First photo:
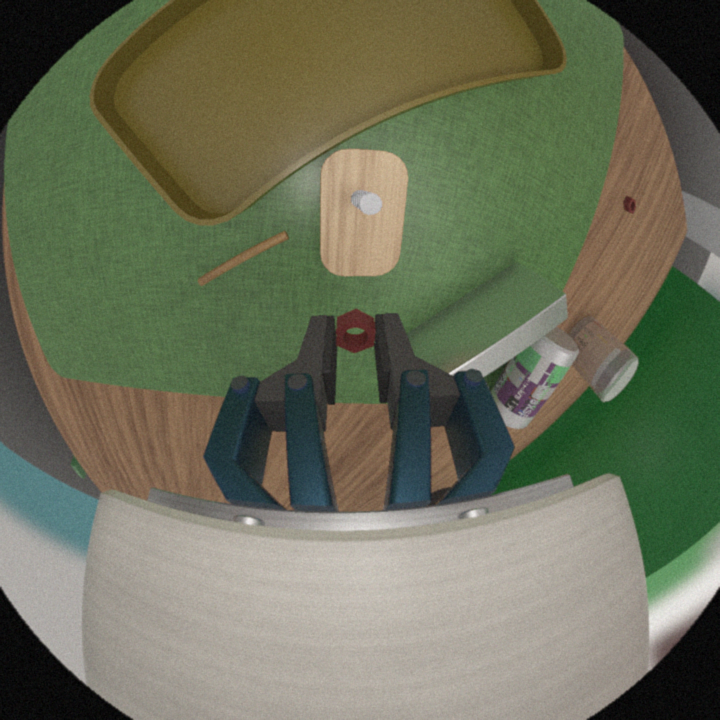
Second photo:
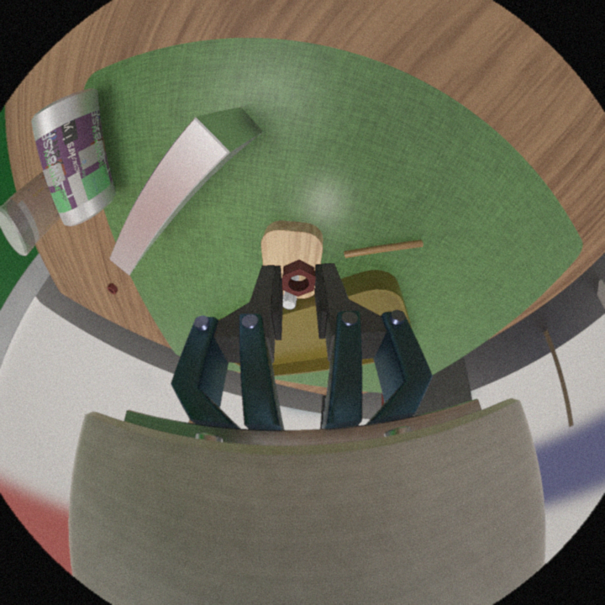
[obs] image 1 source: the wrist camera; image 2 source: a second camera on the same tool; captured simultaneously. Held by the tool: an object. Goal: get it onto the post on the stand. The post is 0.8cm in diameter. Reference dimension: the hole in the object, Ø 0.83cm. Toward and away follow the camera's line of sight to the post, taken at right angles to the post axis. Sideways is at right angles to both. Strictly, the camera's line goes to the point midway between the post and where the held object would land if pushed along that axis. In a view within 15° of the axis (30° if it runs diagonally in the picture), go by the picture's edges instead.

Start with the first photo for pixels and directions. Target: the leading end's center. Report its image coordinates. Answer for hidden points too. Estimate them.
(355, 325)
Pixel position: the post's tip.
(371, 204)
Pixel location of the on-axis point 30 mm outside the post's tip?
(396, 217)
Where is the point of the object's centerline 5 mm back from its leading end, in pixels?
(355, 334)
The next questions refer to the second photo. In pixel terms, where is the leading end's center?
(298, 273)
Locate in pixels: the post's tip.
(288, 305)
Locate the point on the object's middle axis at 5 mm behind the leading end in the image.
(298, 280)
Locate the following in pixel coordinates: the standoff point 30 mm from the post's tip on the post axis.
(281, 350)
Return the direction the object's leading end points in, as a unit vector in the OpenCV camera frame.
[-0.03, -0.72, 0.70]
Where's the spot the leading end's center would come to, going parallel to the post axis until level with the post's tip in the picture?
(301, 253)
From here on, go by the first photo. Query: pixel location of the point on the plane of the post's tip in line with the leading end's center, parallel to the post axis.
(350, 307)
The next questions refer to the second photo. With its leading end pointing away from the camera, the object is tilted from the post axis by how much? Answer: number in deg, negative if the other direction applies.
7.1
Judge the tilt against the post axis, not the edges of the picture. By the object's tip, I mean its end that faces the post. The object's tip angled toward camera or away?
away
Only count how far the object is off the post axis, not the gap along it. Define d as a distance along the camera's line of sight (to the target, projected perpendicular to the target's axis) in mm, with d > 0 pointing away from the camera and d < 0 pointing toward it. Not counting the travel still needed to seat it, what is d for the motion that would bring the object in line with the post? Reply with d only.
40.7
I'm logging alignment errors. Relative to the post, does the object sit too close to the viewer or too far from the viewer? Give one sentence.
It sits too close to the viewer.
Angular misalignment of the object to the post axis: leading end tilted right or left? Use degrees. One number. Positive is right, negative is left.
-6.3
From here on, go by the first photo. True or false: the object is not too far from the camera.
False
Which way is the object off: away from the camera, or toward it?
away
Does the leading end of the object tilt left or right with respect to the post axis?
Right
